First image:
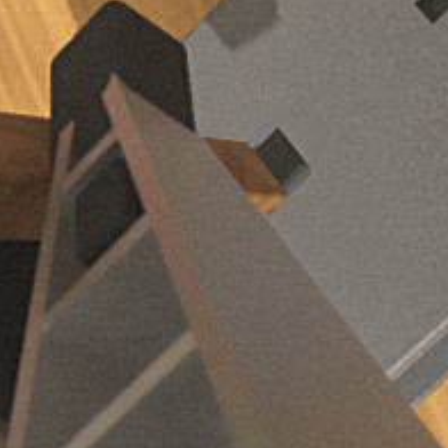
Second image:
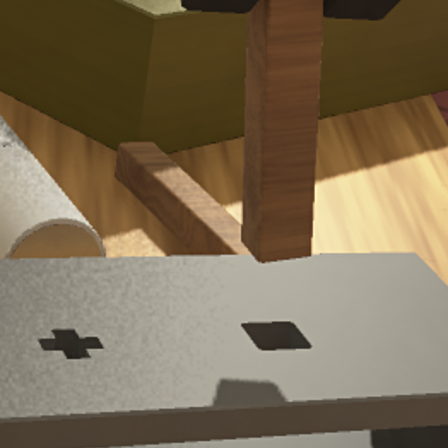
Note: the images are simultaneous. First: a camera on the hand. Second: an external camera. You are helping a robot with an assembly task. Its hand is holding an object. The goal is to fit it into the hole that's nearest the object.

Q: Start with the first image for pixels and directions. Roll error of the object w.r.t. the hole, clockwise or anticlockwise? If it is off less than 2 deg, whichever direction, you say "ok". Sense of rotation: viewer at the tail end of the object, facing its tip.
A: ok
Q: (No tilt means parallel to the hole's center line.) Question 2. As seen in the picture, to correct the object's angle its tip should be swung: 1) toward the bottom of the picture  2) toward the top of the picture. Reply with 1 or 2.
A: 2
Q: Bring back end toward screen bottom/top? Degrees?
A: Toward screen bottom, 4°
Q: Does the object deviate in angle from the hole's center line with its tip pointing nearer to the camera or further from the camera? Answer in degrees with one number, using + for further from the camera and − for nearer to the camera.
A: 6
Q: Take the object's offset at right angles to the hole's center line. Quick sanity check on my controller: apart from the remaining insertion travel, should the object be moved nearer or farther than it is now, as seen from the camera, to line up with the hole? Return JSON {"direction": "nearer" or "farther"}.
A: {"direction": "farther"}
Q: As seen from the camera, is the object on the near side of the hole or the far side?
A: near
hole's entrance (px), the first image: [267, 167]
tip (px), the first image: [239, 190]
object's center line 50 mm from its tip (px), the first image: [10, 176]
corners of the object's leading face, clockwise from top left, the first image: [191, 186], [243, 138], [288, 195], [235, 243]
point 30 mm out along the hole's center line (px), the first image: [127, 180]
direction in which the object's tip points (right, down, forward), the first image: [0.46, 0.10, 0.88]
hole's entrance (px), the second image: [276, 335]
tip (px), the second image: [276, 247]
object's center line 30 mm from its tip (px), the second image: [284, 36]
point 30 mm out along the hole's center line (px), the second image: [312, 132]
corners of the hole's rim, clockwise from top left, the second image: [239, 323], [292, 321], [314, 348], [259, 350]
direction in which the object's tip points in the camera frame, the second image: [-0.07, 0.89, 0.45]
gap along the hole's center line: 11.8 mm
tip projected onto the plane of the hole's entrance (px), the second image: [262, 324]
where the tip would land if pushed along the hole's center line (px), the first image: [290, 185]
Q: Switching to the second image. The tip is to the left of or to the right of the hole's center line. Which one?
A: left
